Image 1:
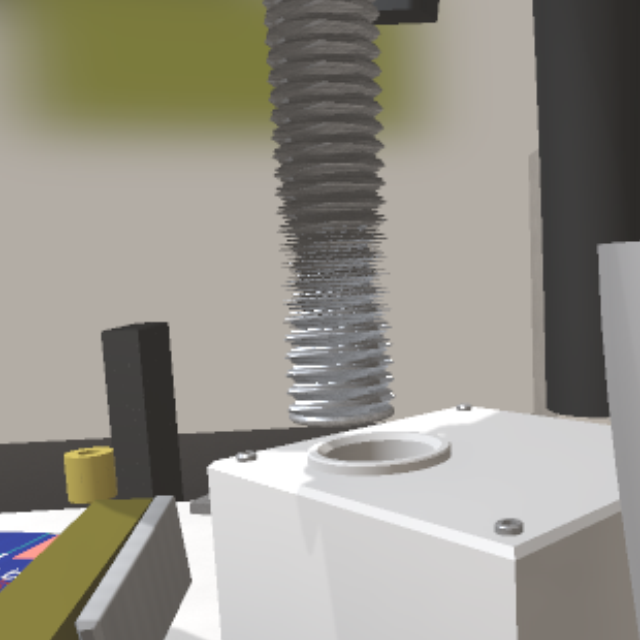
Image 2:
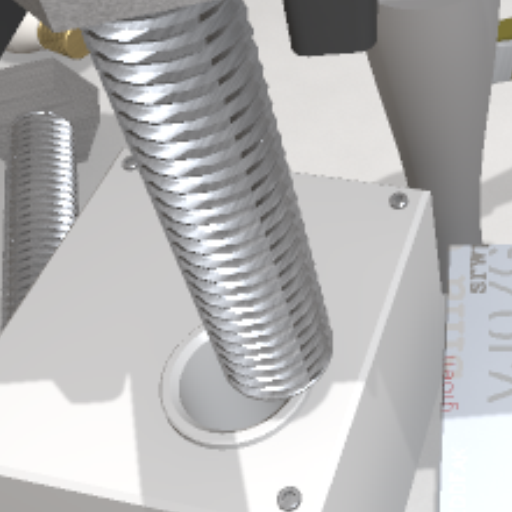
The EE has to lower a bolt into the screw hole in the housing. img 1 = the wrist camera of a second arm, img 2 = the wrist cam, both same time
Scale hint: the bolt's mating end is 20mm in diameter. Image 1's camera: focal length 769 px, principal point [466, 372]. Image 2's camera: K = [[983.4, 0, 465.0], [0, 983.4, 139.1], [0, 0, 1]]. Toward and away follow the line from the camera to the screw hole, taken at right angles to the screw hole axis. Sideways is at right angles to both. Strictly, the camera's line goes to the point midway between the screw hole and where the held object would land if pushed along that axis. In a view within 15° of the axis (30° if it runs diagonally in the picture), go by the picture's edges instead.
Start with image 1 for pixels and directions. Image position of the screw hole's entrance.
[379, 445]
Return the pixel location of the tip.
[342, 416]
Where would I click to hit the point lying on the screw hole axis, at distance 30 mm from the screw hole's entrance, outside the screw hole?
[372, 291]
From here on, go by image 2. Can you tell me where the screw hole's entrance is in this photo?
[236, 372]
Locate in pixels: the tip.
[279, 354]
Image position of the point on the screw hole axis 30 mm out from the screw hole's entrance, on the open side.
[196, 271]
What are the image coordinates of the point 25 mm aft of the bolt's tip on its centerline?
[249, 266]
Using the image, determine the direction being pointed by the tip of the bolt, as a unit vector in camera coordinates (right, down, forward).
[0.06, 0.71, 0.70]
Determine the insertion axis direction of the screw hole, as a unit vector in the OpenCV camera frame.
[0.05, 0.71, 0.70]
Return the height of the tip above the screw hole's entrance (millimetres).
7
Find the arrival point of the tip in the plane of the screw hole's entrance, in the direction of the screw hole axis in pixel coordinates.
[286, 376]
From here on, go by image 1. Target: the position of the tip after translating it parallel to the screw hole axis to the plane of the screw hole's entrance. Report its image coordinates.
[344, 456]
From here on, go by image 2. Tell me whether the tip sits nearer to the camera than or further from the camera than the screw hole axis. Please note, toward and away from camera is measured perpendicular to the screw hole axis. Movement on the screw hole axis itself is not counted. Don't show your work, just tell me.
nearer
